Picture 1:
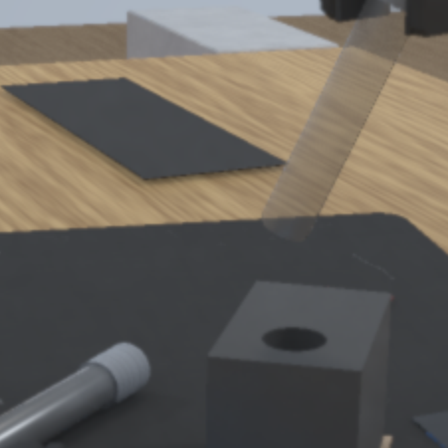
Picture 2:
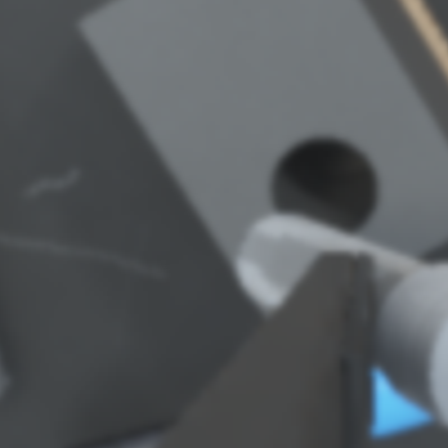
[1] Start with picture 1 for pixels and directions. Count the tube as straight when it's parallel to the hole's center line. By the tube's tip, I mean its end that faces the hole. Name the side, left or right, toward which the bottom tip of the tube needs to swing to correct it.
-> right

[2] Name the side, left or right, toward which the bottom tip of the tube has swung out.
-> left

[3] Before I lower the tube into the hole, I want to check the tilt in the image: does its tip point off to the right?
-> No

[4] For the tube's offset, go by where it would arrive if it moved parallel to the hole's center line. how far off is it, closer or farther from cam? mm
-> farther, 1 mm

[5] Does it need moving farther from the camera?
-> No.

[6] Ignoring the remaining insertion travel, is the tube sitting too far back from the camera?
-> Yes.

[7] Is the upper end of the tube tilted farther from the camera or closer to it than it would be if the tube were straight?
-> closer

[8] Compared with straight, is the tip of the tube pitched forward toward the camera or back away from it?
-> The tip is pitched back away from the camera.

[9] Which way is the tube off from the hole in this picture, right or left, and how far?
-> Left, 3 mm

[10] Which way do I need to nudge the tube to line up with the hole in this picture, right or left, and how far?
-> Right, 3 mm

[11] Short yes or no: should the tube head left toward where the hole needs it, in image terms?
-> No
